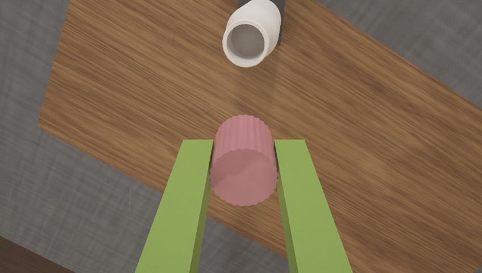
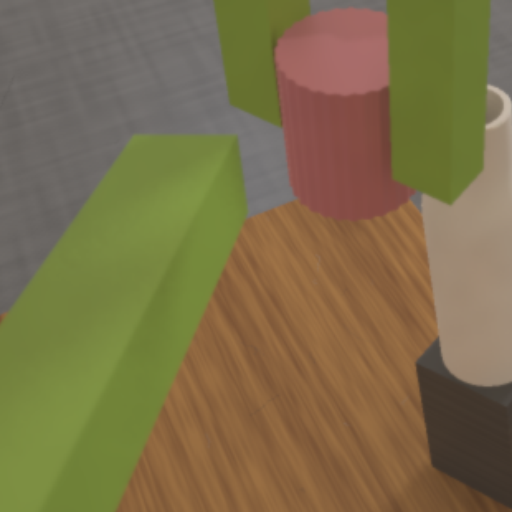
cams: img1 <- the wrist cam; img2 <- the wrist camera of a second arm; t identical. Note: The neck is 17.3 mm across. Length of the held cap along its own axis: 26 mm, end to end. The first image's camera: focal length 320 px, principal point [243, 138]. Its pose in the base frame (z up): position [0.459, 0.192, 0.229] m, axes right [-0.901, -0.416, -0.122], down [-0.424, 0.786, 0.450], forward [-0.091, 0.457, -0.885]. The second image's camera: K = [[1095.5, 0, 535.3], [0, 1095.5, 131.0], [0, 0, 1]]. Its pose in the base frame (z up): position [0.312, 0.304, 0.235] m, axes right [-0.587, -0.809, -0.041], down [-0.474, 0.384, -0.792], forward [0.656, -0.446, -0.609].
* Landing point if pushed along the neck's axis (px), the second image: [363, 215]
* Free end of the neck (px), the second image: [467, 107]
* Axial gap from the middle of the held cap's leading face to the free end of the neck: 9.3 mm
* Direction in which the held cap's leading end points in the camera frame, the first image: [0.00, -0.46, 0.89]
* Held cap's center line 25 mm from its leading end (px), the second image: [348, 55]
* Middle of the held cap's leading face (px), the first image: [243, 140]
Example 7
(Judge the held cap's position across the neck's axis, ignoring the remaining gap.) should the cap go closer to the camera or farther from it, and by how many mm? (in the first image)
closer to the camera, 32.7 mm
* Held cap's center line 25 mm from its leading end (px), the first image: [243, 176]
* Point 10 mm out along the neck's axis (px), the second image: [463, 64]
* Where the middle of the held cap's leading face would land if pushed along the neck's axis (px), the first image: [246, 130]
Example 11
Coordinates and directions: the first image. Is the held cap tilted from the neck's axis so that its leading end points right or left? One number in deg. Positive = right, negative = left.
-7
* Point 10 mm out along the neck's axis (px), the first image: [241, 49]
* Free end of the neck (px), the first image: [245, 44]
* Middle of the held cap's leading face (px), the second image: [356, 173]
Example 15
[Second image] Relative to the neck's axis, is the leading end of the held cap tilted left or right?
Left
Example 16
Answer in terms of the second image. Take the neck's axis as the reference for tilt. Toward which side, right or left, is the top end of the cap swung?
right
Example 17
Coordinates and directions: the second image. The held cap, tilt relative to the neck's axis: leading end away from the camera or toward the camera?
Away
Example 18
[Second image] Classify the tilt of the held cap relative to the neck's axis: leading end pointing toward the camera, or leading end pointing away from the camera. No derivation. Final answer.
Away
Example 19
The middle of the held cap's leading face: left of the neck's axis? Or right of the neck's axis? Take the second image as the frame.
Left
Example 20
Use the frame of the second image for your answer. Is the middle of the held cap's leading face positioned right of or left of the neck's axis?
Left
